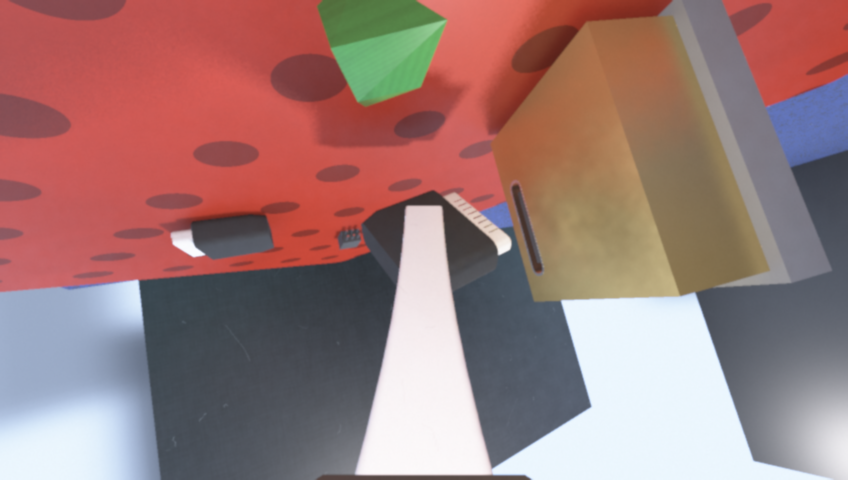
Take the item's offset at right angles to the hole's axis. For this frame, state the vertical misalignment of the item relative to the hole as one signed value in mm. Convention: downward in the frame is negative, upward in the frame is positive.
+5.6 mm

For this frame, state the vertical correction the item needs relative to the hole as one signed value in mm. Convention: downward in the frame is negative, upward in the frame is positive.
-5.6 mm

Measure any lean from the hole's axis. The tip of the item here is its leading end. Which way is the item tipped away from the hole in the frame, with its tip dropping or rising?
rising

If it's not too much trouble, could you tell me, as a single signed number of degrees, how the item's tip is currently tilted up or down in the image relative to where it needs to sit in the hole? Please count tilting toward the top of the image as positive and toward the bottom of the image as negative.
+11°

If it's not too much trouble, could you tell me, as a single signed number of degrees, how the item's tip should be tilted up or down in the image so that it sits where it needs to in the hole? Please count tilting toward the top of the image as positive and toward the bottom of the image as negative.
-11°

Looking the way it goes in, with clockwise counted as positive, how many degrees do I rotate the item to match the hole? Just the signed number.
+38

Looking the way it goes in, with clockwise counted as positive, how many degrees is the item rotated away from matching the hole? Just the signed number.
-38

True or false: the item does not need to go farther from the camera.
True

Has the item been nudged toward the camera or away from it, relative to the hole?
Away from it

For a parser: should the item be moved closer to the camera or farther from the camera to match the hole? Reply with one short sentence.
It should be moved closer to the camera.

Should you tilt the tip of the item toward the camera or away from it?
toward

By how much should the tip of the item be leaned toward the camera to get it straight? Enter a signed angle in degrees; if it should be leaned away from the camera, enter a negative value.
12°

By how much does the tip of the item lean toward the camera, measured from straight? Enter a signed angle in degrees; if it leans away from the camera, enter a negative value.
-12°
